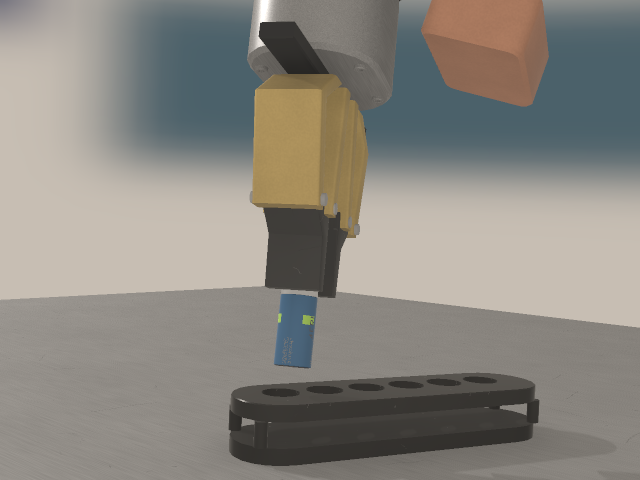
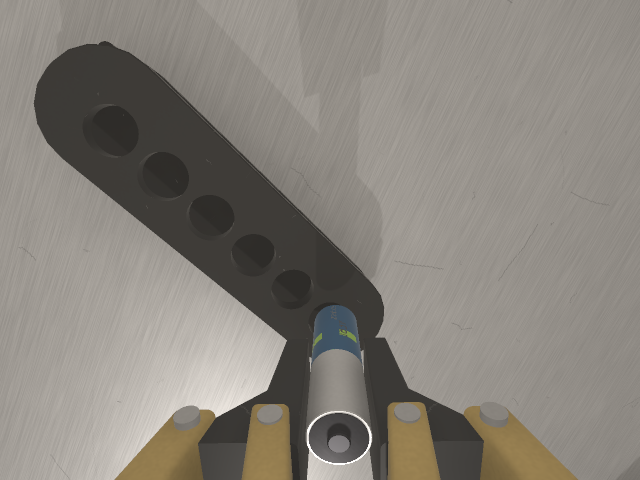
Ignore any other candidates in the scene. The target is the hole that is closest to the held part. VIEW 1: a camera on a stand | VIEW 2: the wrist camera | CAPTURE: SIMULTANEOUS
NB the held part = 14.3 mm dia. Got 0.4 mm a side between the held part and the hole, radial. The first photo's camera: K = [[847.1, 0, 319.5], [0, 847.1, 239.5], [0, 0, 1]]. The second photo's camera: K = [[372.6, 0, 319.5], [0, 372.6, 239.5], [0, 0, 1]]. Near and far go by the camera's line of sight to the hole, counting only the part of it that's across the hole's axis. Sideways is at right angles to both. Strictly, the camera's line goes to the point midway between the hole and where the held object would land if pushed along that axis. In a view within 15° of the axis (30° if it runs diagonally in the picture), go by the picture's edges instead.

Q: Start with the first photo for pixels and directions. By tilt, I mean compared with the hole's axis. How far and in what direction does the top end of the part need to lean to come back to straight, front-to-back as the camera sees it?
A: 11° toward the camera
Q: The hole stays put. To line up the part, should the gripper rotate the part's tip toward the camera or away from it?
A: Rotate the tip 11° away from the camera.
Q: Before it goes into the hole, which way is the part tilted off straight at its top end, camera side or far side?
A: Far side
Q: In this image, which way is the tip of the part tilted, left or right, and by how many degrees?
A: Left, 4 degrees
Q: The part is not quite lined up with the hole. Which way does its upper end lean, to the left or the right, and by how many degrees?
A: To the right, 4°
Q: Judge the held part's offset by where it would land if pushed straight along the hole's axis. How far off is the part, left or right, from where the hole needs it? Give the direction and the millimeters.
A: 3.9 mm right
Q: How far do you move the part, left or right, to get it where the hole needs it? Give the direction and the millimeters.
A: 3.9 mm left
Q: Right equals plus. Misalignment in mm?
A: 3.9 mm
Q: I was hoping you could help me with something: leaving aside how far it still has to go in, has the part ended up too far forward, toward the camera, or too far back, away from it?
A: forward
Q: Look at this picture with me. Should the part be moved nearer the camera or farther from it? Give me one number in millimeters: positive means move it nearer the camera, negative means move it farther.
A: -1.7 mm
